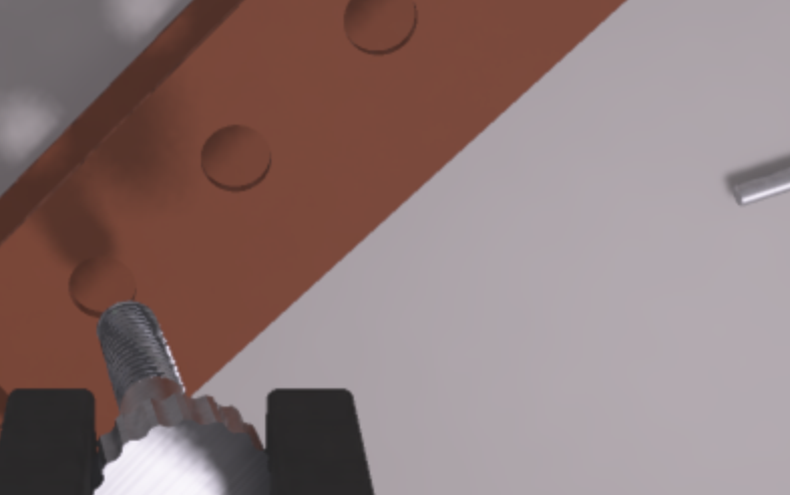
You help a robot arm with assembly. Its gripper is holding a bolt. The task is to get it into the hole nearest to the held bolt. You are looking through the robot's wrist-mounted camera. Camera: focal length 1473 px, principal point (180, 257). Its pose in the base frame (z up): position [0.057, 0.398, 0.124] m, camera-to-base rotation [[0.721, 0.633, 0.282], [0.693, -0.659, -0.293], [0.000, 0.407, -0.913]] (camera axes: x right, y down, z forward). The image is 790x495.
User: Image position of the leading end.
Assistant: (127, 327)

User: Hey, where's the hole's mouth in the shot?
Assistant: (102, 287)

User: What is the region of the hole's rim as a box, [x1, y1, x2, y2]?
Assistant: [68, 256, 136, 318]

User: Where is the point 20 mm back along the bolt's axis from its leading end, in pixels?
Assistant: (153, 404)

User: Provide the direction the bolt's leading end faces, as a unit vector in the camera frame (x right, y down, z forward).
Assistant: [-0.18, -0.40, 0.90]

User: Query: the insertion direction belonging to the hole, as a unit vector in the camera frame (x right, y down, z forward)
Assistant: [0.00, -0.41, 0.91]

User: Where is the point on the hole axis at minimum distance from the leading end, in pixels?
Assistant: (98, 326)

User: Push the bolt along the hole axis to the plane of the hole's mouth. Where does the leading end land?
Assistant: (130, 287)

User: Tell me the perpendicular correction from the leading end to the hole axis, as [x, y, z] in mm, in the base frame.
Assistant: [-2.7, -2.5, 0.0]

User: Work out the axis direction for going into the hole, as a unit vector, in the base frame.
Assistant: [0.00, 0.00, -1.00]

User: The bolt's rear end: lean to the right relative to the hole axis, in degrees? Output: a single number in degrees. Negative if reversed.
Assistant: 10

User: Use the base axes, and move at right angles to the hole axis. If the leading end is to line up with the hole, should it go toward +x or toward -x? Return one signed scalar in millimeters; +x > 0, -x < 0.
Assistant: -2.7
